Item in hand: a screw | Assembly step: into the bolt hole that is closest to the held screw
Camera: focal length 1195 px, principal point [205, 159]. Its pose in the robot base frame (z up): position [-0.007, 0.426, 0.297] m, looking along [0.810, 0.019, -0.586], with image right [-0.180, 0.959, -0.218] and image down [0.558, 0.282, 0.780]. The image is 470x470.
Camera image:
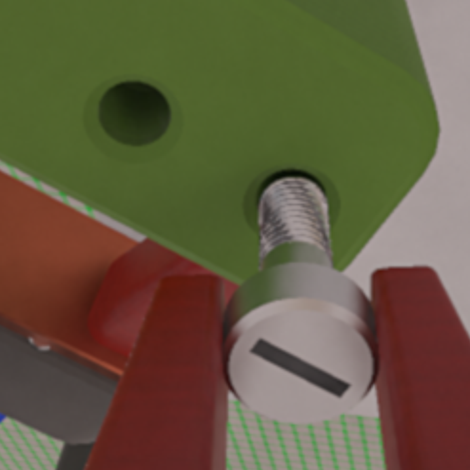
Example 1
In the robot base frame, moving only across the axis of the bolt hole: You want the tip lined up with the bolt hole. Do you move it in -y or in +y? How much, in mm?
+y, 0.5 mm
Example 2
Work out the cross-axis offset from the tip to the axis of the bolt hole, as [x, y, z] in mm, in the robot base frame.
[1.6, 0.5, 0.7]
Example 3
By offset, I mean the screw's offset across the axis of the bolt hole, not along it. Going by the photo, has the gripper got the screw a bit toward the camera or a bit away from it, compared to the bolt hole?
A bit toward the camera, 1.9 mm.
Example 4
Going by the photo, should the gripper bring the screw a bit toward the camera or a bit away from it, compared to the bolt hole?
A bit away from the camera, 1.9 mm.
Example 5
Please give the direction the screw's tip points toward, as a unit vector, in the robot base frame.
[0.43, -0.08, -0.90]
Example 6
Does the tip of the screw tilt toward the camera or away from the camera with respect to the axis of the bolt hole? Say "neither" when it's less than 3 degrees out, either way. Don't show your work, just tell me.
neither
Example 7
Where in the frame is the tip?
[293, 205]
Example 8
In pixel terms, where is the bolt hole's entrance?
[291, 206]
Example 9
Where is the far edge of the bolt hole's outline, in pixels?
[292, 236]
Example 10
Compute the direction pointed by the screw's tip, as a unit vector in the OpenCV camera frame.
[0.04, -0.48, 0.87]
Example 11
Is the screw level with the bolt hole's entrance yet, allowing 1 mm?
No
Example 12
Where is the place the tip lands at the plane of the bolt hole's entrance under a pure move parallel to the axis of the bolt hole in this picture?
[292, 188]
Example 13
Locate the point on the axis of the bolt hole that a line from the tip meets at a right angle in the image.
[292, 223]
